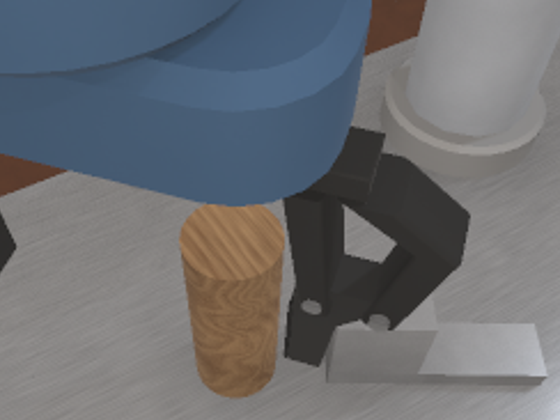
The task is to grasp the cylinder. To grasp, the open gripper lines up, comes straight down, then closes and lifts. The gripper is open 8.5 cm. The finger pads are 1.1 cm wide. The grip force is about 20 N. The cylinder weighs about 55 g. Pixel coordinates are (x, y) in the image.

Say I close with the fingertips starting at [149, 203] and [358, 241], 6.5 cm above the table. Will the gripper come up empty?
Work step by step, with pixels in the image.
Way in: clear.
Between the pads: nothing. They close 0.5 cm to the side of it.
Answer: Yes.
